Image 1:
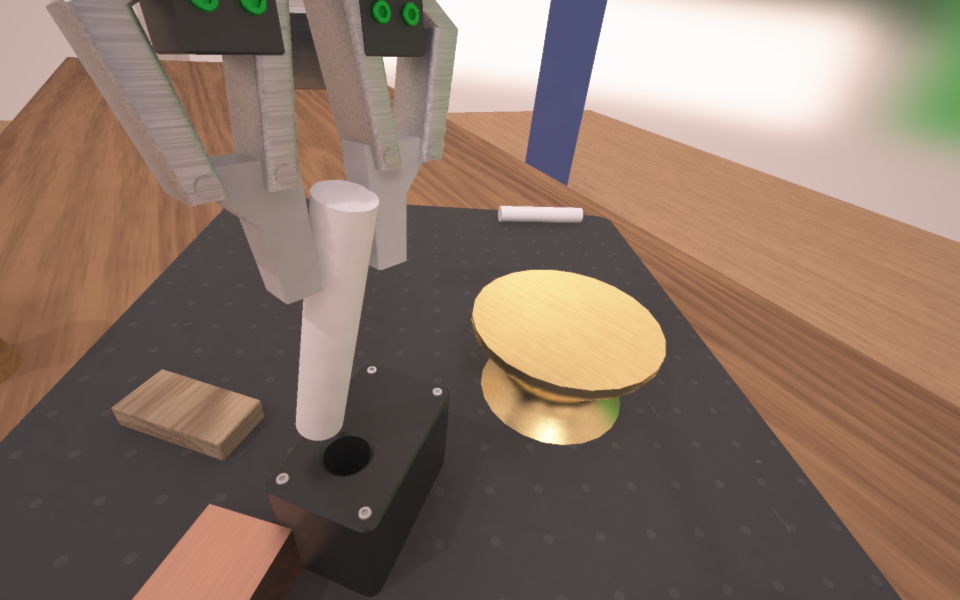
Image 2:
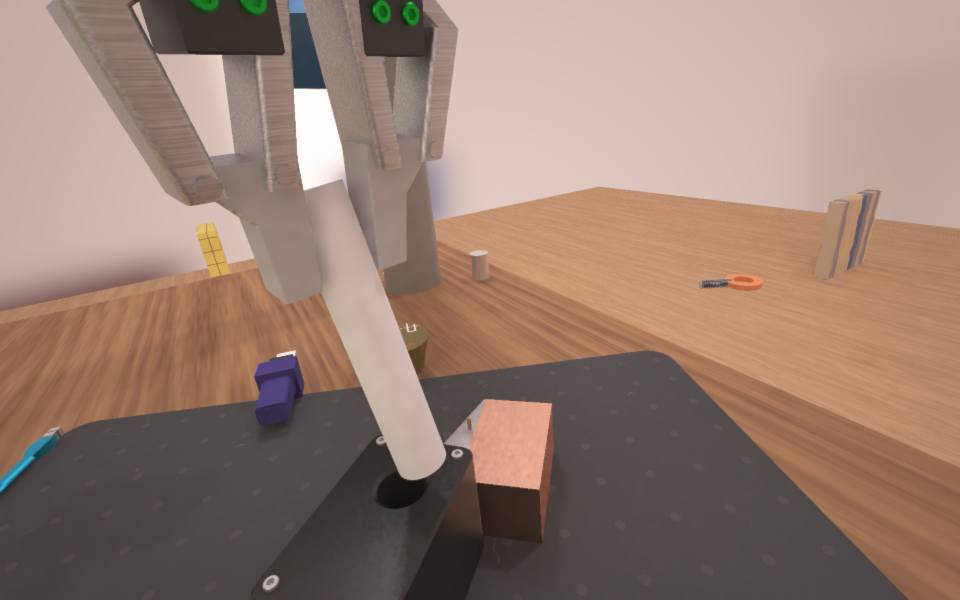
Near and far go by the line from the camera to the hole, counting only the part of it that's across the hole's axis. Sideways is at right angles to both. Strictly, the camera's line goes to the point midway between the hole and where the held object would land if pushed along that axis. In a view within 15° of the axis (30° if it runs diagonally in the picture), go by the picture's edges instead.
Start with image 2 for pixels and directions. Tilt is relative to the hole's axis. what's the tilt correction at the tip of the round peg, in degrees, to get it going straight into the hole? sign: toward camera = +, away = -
-5°

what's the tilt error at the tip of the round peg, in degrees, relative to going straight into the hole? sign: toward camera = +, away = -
+5°

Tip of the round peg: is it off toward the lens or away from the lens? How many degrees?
Toward the lens, 5°

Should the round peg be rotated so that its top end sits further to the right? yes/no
yes

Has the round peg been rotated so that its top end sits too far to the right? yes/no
no

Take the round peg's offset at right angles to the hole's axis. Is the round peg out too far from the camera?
No

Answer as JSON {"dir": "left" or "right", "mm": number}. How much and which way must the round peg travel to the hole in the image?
{"dir": "left", "mm": 8}

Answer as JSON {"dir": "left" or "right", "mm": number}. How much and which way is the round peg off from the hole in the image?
{"dir": "right", "mm": 8}

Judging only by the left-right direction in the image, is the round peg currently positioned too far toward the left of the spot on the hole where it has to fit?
No
